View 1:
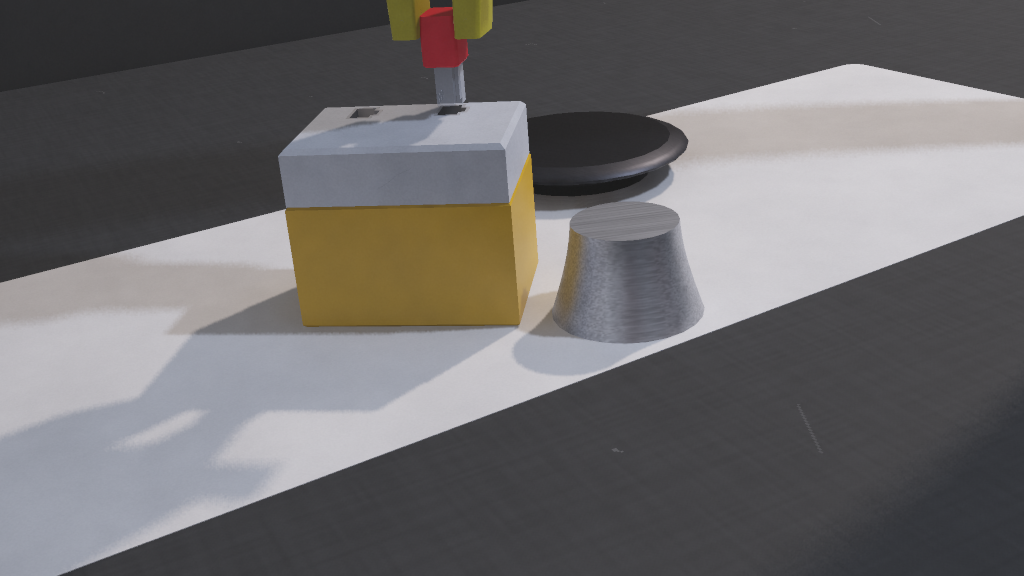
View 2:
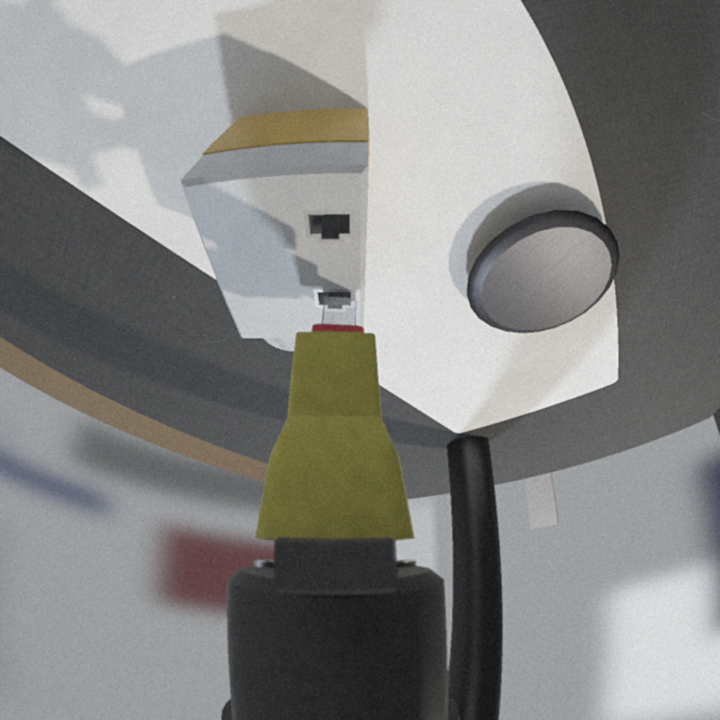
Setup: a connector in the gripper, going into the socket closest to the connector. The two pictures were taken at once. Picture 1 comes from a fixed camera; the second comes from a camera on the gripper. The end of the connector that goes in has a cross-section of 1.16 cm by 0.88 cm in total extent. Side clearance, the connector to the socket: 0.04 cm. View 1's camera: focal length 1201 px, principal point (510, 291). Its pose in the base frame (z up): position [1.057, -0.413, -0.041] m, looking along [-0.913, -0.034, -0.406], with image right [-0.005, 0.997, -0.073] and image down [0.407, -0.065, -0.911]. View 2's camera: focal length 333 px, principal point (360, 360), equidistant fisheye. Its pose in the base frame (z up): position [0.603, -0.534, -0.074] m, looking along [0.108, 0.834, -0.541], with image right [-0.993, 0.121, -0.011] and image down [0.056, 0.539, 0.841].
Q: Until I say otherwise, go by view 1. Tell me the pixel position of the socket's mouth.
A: (449, 110)

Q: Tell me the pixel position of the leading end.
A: (450, 102)

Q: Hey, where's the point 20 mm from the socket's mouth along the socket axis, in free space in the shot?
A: (444, 56)

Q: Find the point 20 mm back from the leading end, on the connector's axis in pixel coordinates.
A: (444, 48)

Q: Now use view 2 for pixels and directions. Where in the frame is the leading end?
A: (340, 303)

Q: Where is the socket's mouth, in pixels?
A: (334, 298)

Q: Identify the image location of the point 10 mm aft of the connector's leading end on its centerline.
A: (338, 324)

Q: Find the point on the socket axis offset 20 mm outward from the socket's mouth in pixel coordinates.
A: (330, 342)

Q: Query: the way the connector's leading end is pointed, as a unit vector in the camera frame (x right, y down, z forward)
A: [0.01, -0.84, 0.54]

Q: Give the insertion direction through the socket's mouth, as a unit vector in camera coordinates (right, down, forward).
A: [0.01, -0.84, 0.54]

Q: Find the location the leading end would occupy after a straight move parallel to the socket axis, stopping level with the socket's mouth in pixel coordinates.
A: (340, 298)

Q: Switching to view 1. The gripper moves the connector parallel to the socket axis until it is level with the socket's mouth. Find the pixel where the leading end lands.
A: (450, 108)

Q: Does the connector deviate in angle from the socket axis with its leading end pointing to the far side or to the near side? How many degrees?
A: 0°

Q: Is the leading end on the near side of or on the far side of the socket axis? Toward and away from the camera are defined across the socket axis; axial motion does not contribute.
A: Far side

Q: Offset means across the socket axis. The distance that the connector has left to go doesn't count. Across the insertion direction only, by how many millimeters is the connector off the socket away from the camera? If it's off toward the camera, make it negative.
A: +2.3 mm

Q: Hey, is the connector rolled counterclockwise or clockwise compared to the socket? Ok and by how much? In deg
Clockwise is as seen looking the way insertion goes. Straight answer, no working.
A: Clockwise, 4°

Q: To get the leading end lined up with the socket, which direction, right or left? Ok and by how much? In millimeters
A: Left, 0.3 mm
